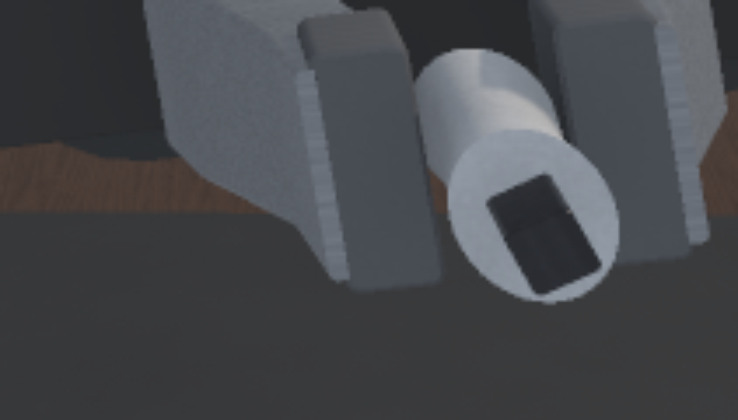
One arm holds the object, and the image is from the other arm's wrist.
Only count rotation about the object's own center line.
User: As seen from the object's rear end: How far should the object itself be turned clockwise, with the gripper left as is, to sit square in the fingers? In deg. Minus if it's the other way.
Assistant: -19

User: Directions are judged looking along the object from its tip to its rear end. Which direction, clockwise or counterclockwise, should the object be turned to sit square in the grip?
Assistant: Clockwise

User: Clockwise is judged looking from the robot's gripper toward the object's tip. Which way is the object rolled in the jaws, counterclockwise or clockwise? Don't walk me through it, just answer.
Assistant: Clockwise
